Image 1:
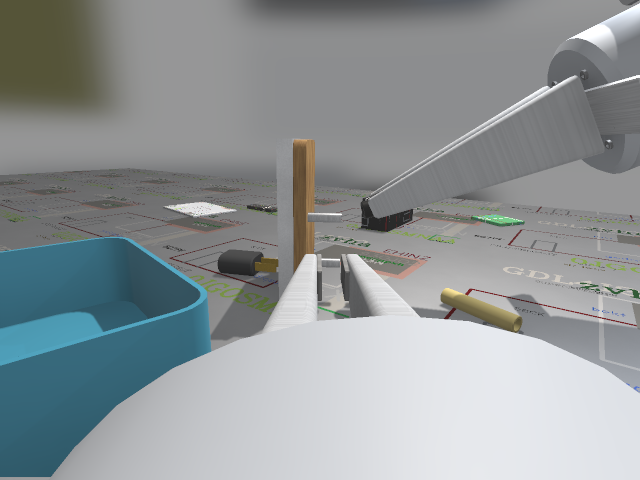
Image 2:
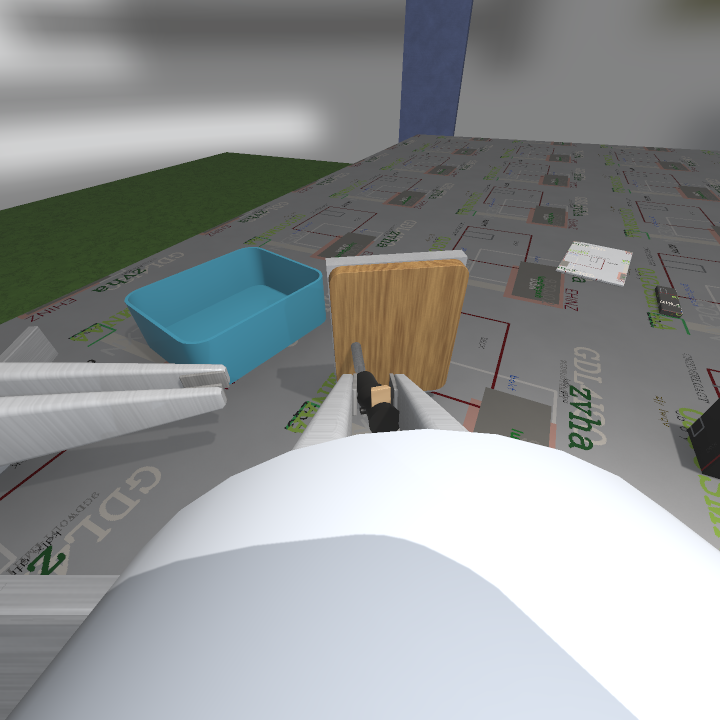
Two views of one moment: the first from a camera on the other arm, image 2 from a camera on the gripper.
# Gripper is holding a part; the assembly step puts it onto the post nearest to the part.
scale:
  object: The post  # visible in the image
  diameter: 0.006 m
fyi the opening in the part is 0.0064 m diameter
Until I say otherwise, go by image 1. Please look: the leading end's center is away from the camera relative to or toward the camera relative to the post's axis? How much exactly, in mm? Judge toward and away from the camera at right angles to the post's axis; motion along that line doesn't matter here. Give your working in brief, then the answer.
Image 1: leading end at (362, 210), post at (341, 217)
Image 2: leading end at (363, 380), post at (359, 369)
Let g be the gap along the axis, d the offset away from image 1's camera, and s the offset downward in image 1
s ≈ -4.9 mm
In image 1 it looks 13.5 mm out along the axis: 1.0 g - 0.01 d = 13.5
In image 2 it looks 1.0 mm across the axis (right is positive): 0.95 d - 0.3 s = 1.0
Solving: g = 13.5 mm, d = -0.5 mm
=> Toward, 0.5 mm
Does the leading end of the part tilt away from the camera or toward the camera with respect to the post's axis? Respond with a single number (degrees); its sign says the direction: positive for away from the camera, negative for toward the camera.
-5
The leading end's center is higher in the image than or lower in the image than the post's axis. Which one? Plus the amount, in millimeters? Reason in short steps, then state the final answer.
Leading end at (362, 210), post at (341, 217)
Gap along the axis ≈ 13.5 mm
Pushed straight on, it lands at (341, 210)
Its miss has a component of 7.8 px up in the image
Scale that way ≈ 1.58 px/mm
Offset = 7.8 / 1.58 = 4.9 mm
=> Higher, 4.9 mm
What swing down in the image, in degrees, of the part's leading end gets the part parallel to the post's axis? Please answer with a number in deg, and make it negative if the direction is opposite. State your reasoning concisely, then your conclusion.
Leading end at (362, 210)
10 mm back along its center line: (378, 206)
If it were straight, that would be at (378, 210)
The difference has a component of 4.4 px up in the image
At about 1.59 px/mm, that's 4.4 / 1.59 = 2.8 mm
Its tail end leans asin(2.8 / 10) = 16° that way, so its leading end points down in the image
=> -16
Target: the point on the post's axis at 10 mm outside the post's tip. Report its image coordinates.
(357, 218)
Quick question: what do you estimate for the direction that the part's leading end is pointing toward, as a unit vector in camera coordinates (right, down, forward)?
[-0.97, 0.26, -0.01]
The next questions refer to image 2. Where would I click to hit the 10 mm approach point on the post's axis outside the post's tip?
(362, 382)
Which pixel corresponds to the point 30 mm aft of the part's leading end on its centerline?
(380, 412)
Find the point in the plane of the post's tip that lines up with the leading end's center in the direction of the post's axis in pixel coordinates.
(360, 363)
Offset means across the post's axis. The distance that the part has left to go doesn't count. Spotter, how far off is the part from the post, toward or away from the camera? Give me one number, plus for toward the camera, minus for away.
+4.9 mm
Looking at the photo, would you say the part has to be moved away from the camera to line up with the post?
Yes
